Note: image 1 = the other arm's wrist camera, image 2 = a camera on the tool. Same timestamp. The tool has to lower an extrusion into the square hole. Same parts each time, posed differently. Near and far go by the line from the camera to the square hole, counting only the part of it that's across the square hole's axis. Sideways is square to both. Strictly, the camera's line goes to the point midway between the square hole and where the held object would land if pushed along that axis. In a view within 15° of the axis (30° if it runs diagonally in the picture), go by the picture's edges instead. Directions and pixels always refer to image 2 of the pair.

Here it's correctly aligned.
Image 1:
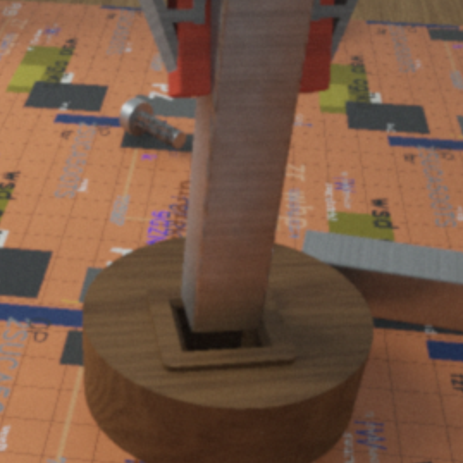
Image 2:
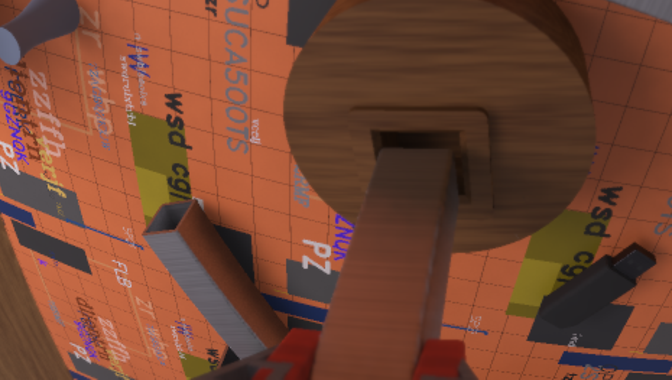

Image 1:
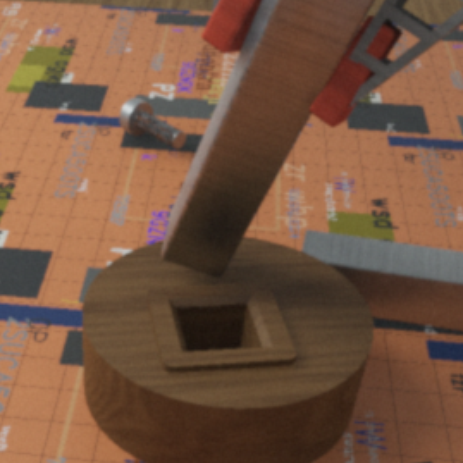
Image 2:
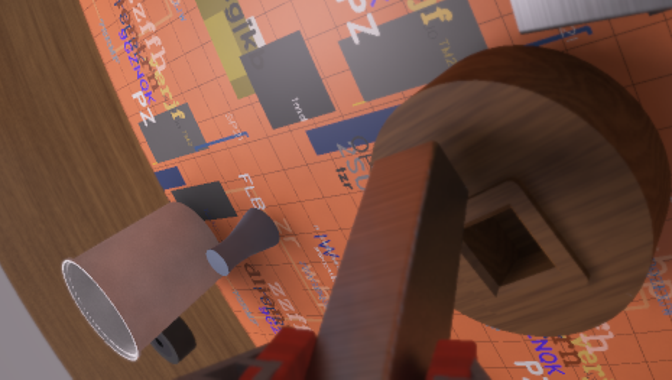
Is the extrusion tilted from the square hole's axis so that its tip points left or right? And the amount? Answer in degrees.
20.9° left

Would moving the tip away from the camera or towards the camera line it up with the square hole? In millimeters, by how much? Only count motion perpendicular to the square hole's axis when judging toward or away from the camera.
8.7 mm away

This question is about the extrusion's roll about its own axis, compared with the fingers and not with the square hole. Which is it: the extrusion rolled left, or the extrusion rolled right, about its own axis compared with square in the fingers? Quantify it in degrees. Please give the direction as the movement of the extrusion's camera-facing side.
22.9° left

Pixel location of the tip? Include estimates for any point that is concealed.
(421, 178)

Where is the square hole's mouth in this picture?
(502, 253)

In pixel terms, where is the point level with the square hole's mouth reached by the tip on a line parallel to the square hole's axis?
(431, 167)

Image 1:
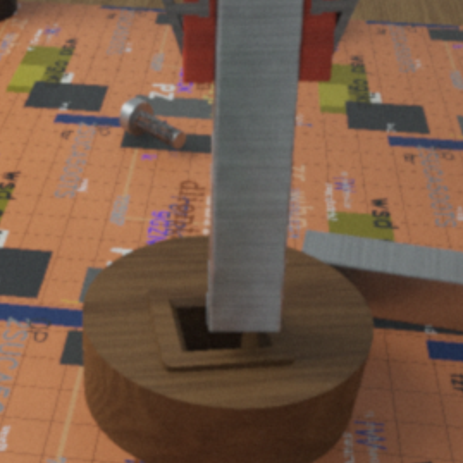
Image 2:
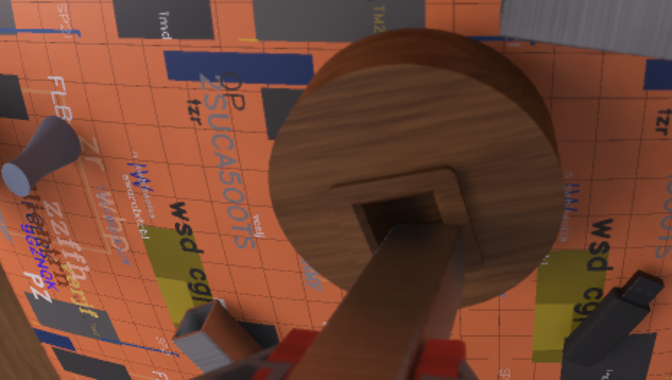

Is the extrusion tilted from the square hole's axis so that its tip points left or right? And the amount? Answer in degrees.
7.3° right

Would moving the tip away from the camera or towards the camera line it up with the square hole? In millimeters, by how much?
3.6 mm towards

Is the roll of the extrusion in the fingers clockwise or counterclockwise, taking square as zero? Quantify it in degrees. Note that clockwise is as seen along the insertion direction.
0.6° counterclockwise

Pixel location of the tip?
(429, 256)

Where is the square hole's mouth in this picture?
(406, 232)

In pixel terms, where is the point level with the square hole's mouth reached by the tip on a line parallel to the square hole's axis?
(430, 246)

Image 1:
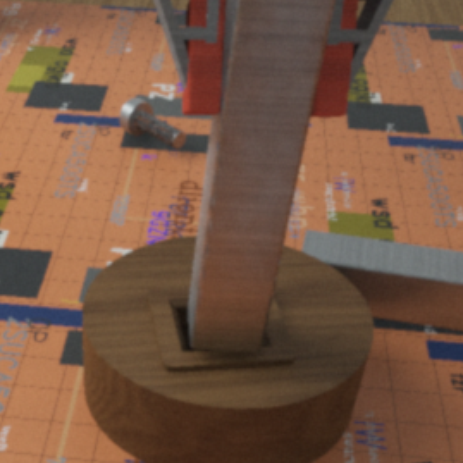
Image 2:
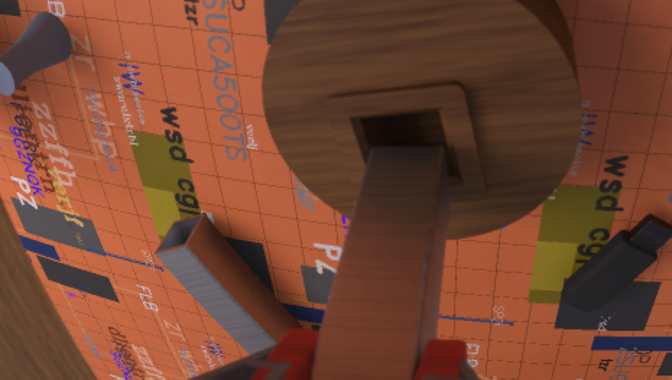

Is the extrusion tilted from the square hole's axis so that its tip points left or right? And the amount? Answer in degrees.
1.9° left

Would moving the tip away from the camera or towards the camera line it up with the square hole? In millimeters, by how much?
5.7 mm towards

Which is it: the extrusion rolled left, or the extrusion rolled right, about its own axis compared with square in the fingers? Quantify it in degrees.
0.0°

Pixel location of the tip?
(411, 176)

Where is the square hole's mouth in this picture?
(407, 152)

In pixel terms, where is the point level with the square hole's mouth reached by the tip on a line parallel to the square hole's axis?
(412, 170)

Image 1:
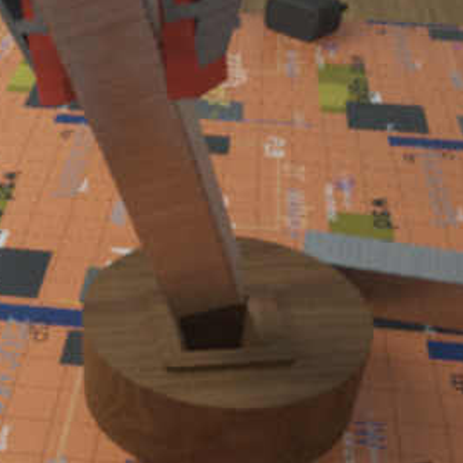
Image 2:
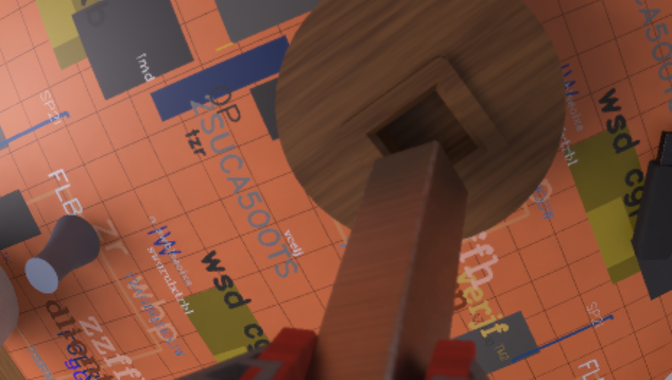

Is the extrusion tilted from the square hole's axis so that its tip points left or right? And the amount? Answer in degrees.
15.7° right

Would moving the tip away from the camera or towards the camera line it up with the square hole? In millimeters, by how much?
4.8 mm towards

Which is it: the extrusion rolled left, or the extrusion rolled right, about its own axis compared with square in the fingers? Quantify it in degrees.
20.9° left

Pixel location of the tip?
(421, 178)

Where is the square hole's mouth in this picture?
(427, 142)

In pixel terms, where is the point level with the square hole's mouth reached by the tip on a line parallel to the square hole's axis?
(417, 160)

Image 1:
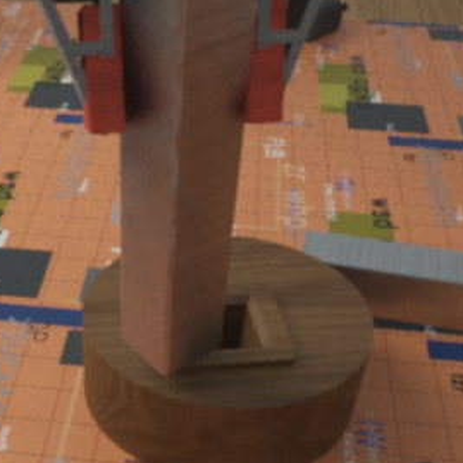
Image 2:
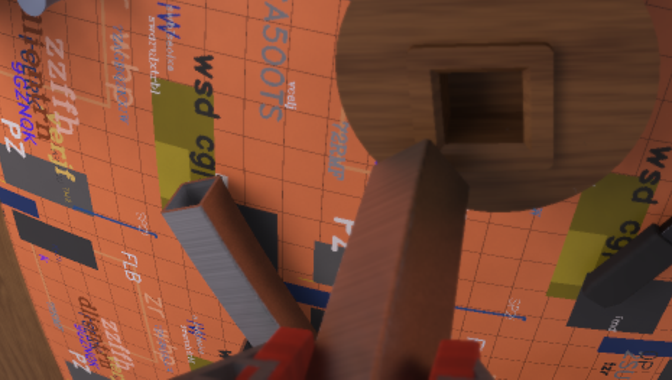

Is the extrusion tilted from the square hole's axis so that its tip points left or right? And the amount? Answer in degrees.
0.7° right

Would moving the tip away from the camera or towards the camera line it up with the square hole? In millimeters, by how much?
19.7 mm towards

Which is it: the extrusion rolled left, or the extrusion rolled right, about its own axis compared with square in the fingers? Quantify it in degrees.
30.5° left

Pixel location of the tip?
(420, 178)

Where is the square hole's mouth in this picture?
(482, 112)

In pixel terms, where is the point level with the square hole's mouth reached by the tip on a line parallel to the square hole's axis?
(423, 164)
